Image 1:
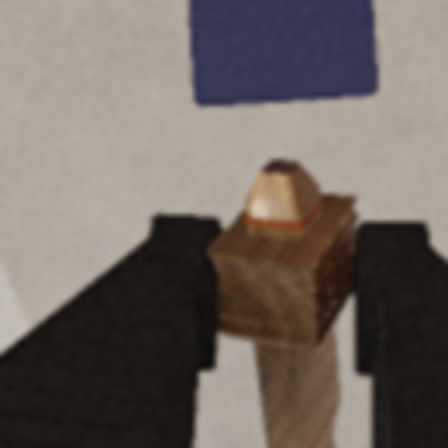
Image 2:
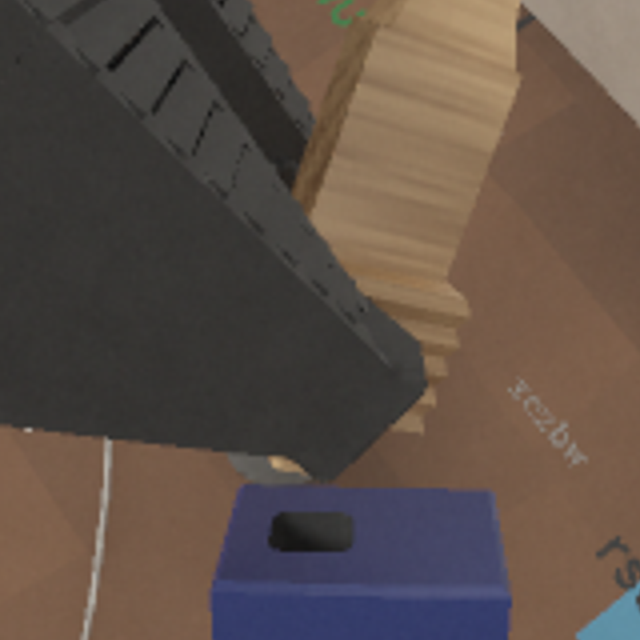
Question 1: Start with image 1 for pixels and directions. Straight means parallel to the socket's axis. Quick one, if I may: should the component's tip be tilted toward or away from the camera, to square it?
Away
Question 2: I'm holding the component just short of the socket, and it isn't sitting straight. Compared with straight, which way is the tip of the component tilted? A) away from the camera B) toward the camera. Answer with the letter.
B
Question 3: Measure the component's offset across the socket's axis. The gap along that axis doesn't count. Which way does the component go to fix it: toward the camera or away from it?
Away from the camera, 2.0 mm.
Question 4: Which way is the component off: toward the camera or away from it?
Toward the camera, 2.0 mm.
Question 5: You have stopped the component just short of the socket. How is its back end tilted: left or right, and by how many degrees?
Right, 2°
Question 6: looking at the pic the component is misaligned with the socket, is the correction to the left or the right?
to the right
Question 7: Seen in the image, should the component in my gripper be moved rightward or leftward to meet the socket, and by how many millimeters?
Rightward, 0.8 mm
